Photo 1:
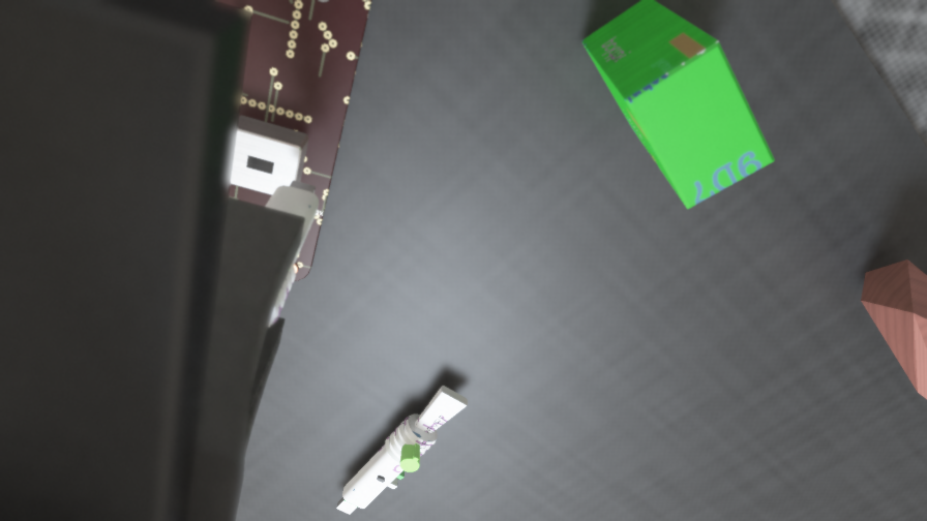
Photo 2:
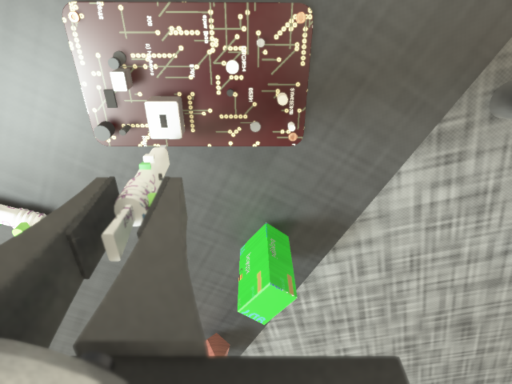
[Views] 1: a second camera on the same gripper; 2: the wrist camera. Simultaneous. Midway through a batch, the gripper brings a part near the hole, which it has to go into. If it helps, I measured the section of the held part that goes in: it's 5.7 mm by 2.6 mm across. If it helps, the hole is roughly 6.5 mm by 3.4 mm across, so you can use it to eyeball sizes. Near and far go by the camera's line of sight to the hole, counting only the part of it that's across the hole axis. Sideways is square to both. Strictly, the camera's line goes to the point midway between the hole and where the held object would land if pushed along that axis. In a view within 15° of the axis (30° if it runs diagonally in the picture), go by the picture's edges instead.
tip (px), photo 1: (303, 187)
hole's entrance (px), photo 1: (260, 164)
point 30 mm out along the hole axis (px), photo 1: (220, 220)
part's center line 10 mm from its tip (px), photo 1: (294, 205)
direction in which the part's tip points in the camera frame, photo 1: [0.00, -0.51, 0.86]
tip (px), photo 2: (164, 150)
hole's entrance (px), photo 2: (163, 121)
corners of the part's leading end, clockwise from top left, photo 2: (160, 144), (166, 144), (168, 155), (162, 155)
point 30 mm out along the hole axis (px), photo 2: (145, 147)
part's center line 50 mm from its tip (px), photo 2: (131, 211)
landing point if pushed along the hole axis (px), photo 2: (167, 145)
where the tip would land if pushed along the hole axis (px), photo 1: (308, 177)
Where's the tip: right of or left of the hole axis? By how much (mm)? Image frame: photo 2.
right, 7 mm
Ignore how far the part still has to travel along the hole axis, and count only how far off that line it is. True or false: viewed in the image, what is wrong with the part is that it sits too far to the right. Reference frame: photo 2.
True
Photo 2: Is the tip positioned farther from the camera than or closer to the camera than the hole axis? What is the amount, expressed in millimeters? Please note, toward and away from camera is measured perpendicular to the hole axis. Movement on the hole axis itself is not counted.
farther, 10 mm
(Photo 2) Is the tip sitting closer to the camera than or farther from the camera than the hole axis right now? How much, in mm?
farther, 10 mm
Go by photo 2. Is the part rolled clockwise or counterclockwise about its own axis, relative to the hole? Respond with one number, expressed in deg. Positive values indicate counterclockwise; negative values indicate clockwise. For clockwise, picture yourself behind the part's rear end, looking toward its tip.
0
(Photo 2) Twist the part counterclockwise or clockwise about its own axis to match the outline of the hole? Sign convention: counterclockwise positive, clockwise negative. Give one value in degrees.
0
